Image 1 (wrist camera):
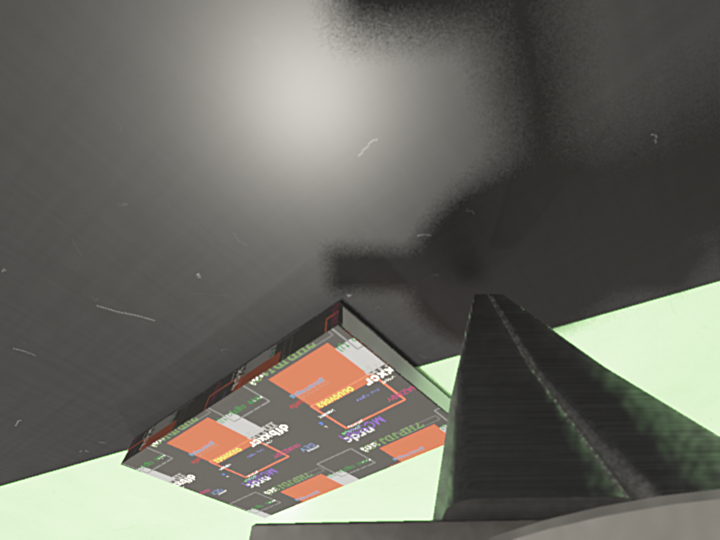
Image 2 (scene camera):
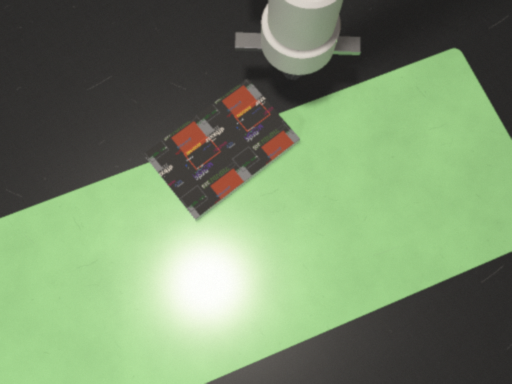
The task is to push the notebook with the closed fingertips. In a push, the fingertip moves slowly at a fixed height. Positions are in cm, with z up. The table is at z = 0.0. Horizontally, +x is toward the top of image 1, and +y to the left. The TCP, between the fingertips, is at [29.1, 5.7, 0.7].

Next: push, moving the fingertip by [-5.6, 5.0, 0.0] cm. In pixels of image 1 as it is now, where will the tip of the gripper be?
[333, 409]

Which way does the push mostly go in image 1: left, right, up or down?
left

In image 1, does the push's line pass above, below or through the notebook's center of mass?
Through it

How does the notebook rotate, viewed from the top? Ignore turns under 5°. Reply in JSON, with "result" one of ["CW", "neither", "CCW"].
{"result": "neither"}

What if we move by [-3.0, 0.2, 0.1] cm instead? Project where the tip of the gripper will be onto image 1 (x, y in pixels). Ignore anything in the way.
[463, 365]
